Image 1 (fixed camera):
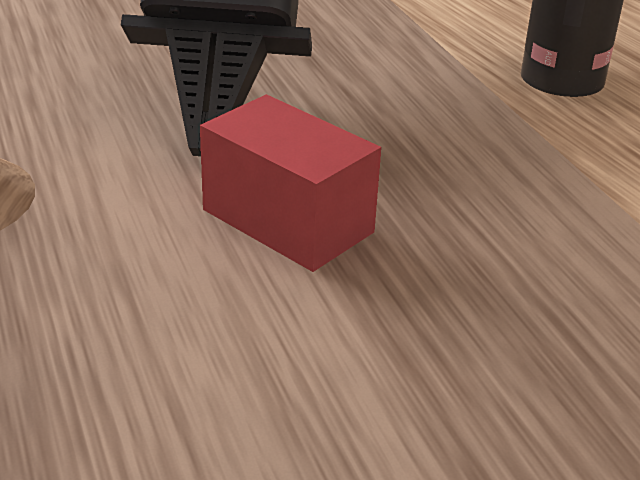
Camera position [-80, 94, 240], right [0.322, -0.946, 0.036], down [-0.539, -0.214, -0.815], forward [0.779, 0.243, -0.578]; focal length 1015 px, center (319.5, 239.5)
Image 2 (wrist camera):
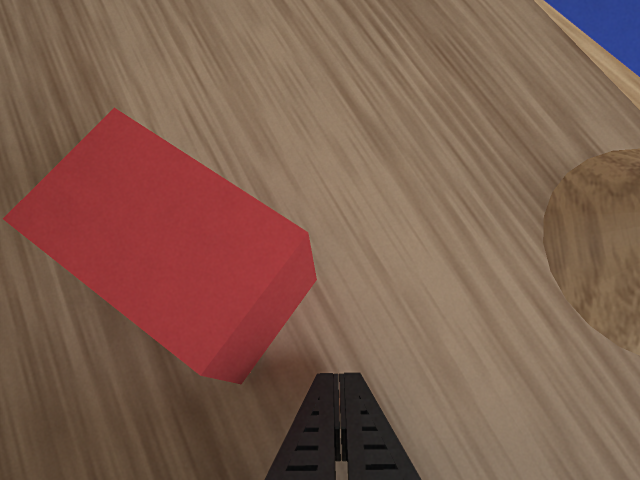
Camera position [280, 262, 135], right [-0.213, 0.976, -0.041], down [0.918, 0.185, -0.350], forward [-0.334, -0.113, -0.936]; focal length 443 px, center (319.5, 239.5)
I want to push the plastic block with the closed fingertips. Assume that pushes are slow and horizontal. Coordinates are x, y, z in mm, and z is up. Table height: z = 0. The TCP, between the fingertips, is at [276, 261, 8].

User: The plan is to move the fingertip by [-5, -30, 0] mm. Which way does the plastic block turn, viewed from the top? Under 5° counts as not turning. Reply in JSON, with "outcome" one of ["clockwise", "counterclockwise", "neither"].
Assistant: {"outcome": "clockwise"}

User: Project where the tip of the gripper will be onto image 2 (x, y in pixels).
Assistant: [238, 347]

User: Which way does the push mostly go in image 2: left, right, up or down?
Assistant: left

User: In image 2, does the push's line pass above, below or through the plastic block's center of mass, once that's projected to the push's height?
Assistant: Below it
